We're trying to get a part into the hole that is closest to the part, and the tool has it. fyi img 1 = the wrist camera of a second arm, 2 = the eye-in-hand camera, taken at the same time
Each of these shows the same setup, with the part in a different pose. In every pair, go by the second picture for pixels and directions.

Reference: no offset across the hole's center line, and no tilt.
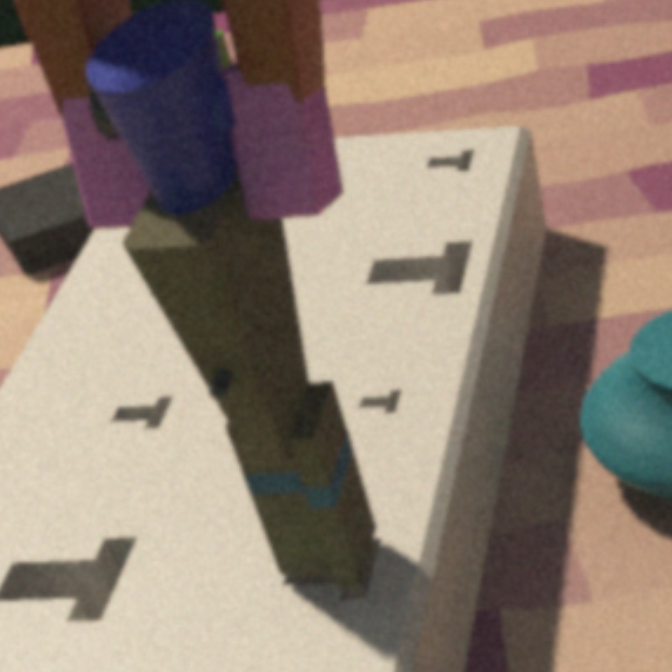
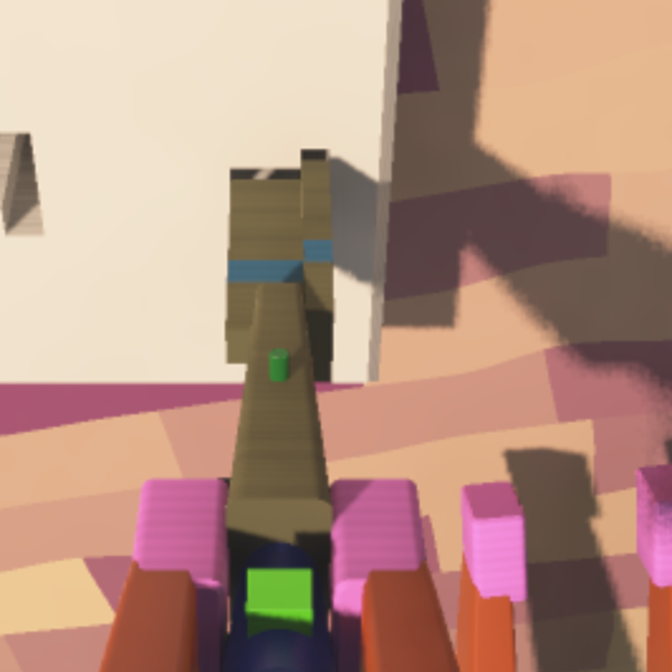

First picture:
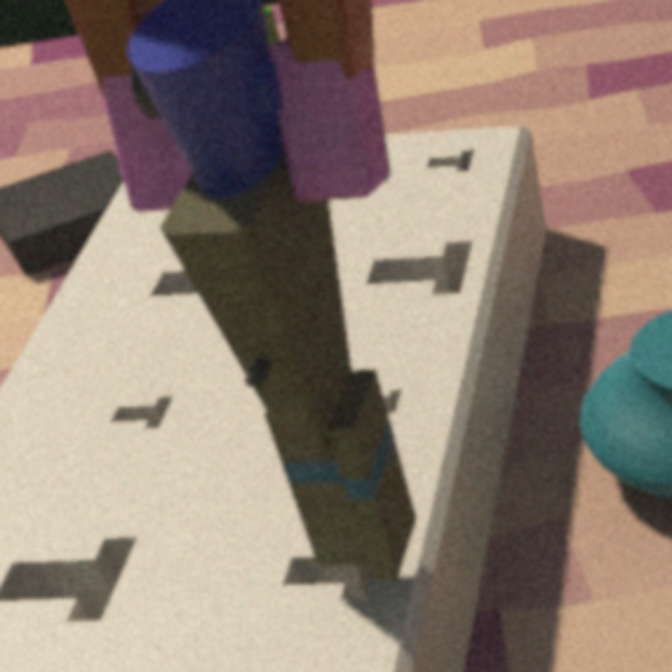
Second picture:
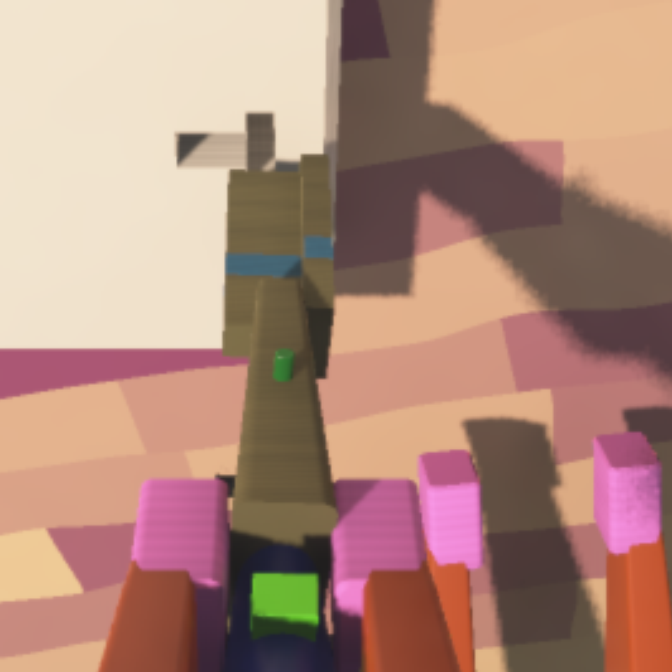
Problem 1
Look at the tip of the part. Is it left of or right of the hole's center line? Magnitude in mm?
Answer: 6.3 mm right
